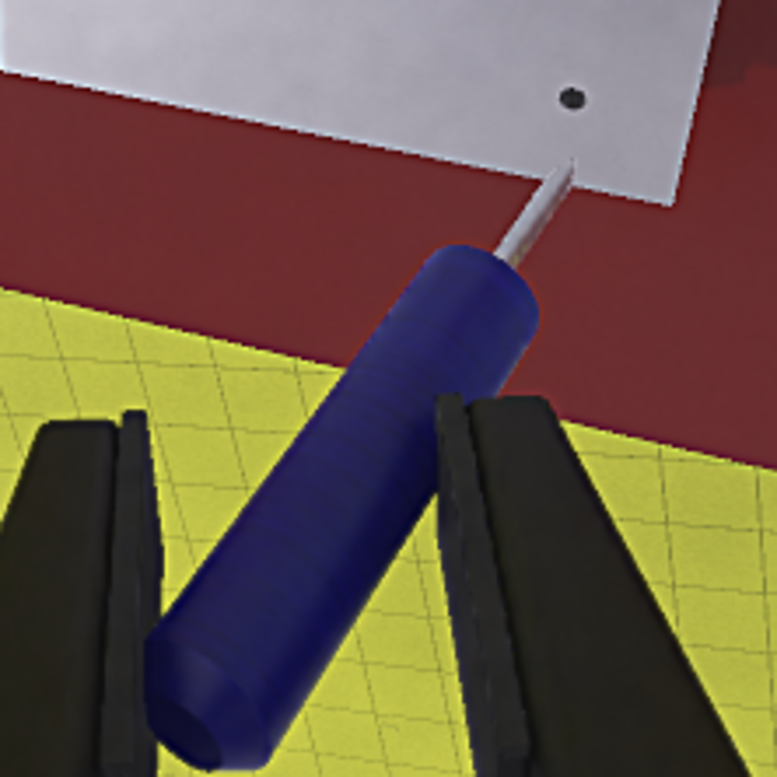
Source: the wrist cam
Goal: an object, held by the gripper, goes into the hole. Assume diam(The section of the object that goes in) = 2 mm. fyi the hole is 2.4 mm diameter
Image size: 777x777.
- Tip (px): (574, 160)
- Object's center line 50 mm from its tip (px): (257, 623)

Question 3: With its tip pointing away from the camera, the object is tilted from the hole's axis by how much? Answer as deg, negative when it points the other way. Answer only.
-1

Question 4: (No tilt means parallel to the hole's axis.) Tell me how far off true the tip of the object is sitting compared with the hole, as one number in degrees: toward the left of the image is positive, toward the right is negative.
-17°

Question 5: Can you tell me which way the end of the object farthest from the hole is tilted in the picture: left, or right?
Left
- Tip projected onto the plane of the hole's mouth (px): (581, 96)
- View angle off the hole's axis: 35 degrees
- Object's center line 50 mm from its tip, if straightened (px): (509, 711)
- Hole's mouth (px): (572, 99)
